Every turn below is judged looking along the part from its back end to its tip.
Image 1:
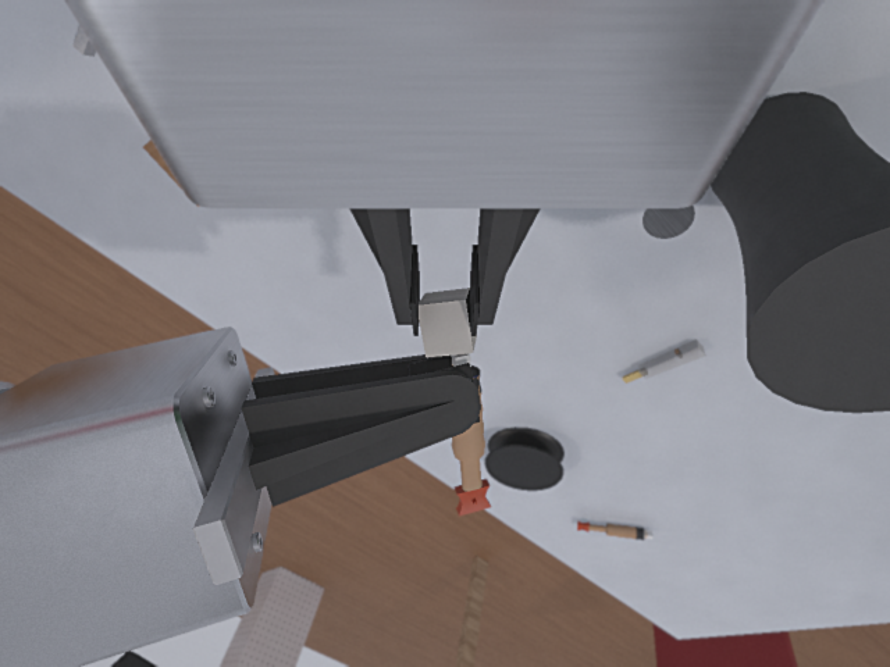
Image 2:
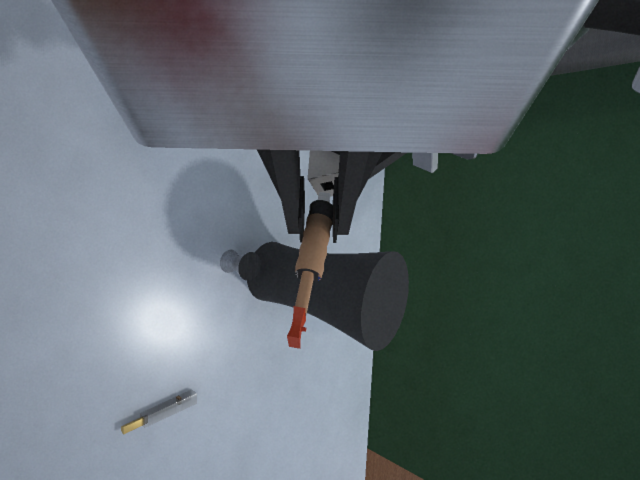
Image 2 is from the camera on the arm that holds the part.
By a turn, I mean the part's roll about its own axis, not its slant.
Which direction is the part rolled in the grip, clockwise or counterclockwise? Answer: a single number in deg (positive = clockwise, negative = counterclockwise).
0
